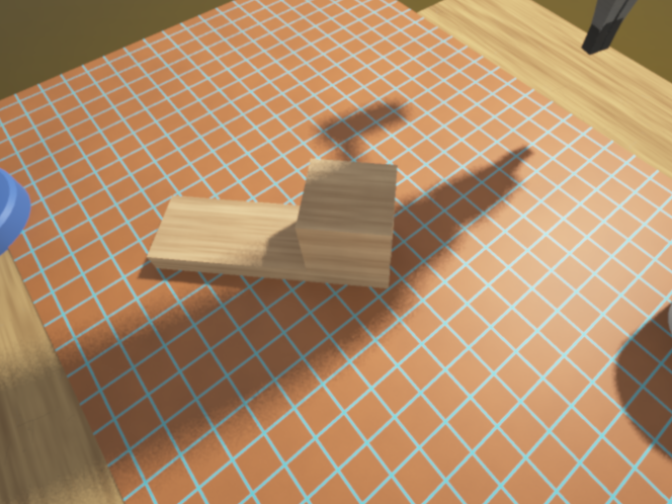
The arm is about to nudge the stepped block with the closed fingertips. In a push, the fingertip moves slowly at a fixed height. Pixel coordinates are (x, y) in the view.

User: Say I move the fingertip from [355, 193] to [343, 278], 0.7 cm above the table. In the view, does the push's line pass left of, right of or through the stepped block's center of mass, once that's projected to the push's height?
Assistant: Right of it

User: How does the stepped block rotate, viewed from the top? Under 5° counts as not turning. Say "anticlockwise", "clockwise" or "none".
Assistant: clockwise
